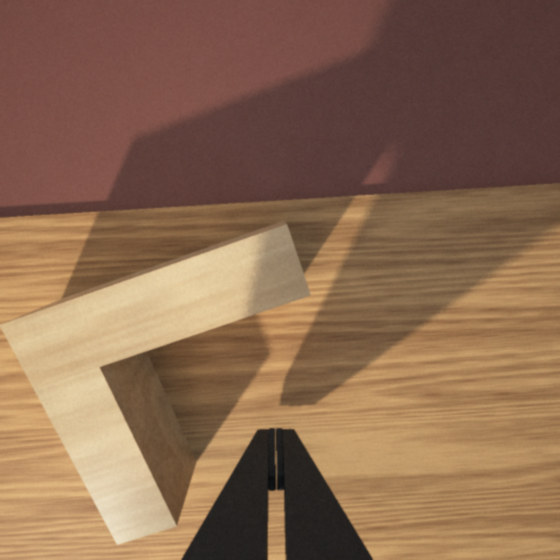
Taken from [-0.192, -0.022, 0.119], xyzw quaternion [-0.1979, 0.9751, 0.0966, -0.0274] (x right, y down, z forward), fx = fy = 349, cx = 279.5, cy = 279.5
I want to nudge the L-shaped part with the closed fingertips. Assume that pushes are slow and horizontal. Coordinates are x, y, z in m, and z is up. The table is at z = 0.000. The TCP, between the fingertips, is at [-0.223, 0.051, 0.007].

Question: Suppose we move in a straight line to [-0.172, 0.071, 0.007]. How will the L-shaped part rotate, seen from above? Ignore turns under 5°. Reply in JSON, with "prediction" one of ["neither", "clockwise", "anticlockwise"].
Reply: {"prediction": "clockwise"}

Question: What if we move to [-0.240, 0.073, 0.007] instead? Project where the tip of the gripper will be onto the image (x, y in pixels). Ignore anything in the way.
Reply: [295, 498]

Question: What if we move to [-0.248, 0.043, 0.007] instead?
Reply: [348, 439]

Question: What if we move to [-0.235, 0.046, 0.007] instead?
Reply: [310, 433]
